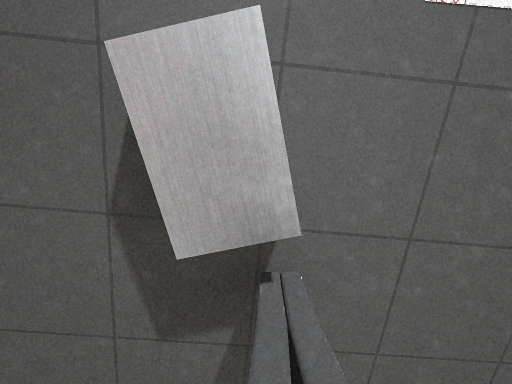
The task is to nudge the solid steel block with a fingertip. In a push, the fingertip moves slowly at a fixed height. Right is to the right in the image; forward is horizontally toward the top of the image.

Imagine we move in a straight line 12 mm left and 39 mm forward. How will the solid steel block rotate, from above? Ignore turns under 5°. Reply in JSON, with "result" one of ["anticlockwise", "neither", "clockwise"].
{"result": "neither"}

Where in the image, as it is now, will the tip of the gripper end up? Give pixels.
(247, 200)

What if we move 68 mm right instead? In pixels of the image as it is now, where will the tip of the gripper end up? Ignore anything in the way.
(456, 293)

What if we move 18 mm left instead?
(230, 295)
